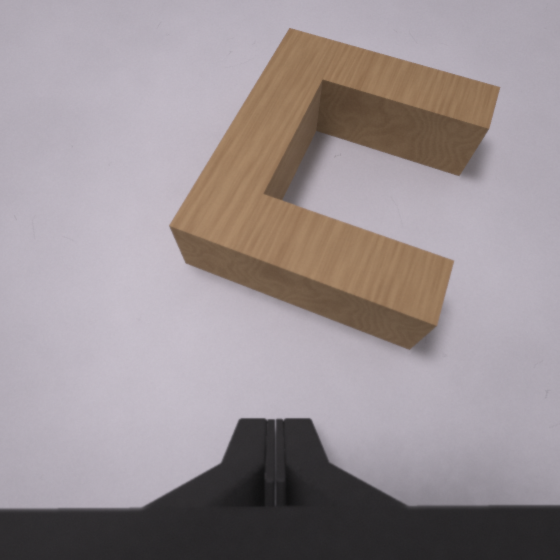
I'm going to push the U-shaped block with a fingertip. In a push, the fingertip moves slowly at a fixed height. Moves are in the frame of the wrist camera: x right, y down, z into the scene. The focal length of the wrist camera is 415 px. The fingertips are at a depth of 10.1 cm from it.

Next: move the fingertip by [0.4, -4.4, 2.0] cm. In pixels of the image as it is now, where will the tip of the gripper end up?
[290, 262]

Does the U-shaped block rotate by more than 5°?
No.

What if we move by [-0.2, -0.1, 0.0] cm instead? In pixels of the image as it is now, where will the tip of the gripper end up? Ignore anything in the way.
[267, 434]
